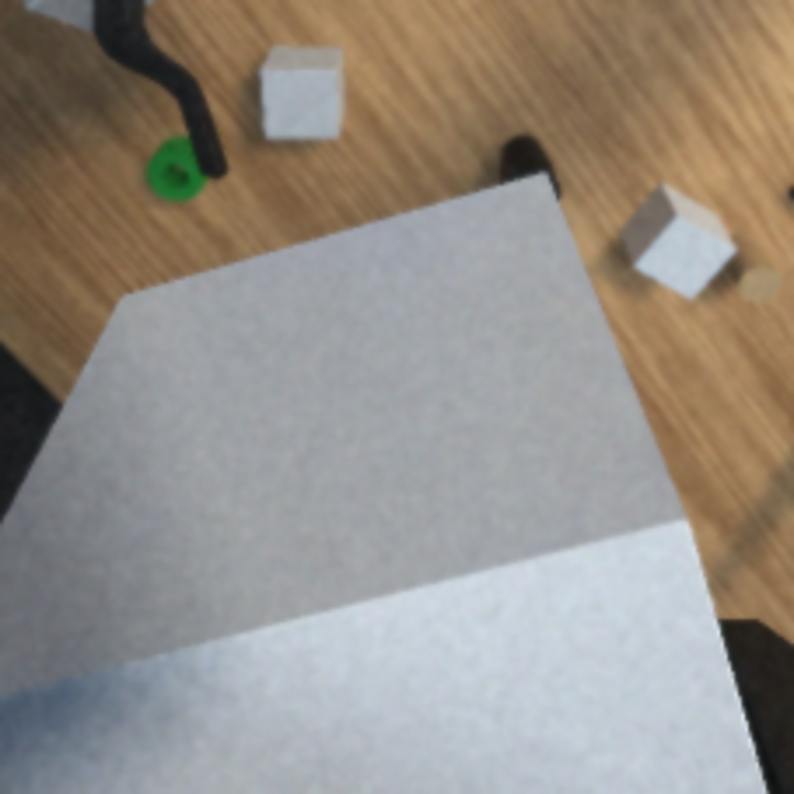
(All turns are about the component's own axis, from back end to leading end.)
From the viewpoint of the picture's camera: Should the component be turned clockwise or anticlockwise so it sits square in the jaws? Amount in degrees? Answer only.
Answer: 18.0° clockwise
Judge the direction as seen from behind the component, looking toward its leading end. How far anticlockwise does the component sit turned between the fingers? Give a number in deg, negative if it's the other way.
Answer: 18.0
